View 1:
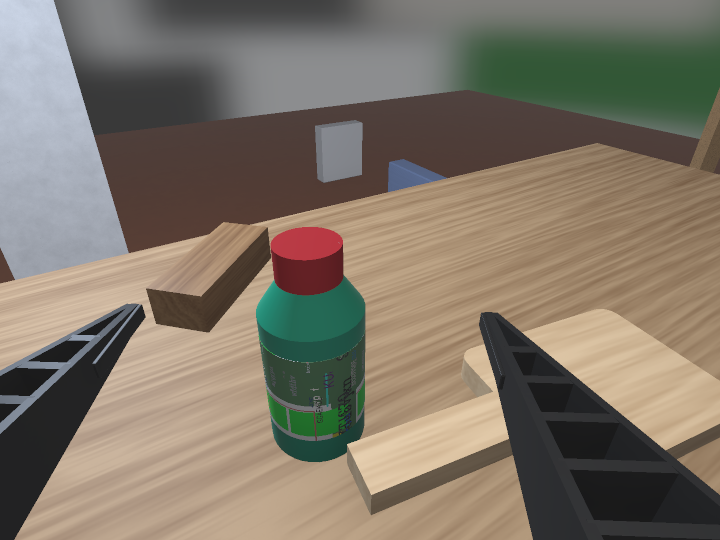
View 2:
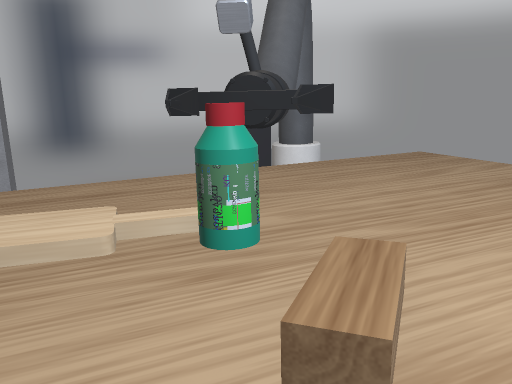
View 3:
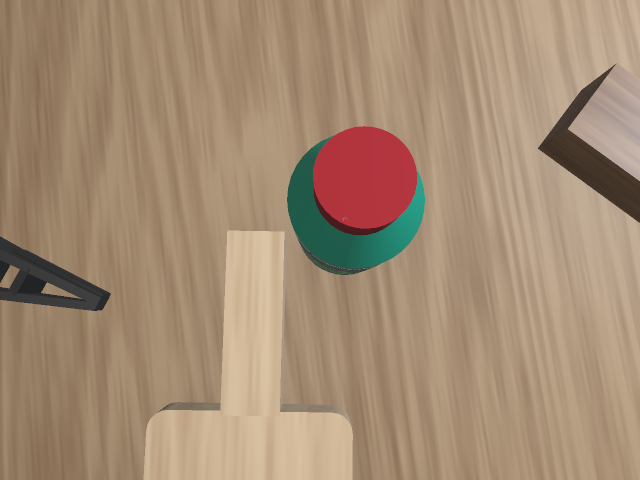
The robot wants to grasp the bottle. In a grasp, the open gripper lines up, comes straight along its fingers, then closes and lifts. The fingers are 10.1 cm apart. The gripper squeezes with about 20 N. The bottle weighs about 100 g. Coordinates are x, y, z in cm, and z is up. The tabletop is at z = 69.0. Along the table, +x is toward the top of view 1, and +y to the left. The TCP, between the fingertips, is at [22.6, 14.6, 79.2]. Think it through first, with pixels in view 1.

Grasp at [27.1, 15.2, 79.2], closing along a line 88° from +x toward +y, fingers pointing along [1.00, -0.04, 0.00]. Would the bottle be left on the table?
Open fingertips: [176, 241] and [437, 246]
Their height above the table: 10.2 cm
Way in: clear.
The fingers overlap it by 1.2 cm from their tips.
Width at the pads: 2.7 cm
Once gripped, the pads press on it about 10° from head-on.
Weight: about 100 g
Center of mass: [314, 355]
The pads can hold that.
Answer: No
